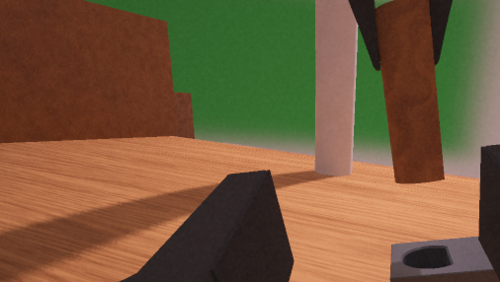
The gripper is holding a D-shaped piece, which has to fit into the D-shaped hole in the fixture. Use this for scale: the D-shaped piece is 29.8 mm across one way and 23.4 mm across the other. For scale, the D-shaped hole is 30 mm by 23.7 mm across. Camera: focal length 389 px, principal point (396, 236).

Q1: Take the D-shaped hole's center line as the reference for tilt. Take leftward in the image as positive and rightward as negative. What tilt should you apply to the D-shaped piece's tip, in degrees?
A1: 2°
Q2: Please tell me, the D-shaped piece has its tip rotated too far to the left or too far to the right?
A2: Too far to the right.
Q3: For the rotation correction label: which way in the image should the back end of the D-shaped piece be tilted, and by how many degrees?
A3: Right, 2°
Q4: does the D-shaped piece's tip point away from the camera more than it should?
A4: no
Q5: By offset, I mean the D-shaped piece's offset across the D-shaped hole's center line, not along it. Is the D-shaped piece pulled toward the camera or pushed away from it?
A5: pushed
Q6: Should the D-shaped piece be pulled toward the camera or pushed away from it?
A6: pulled
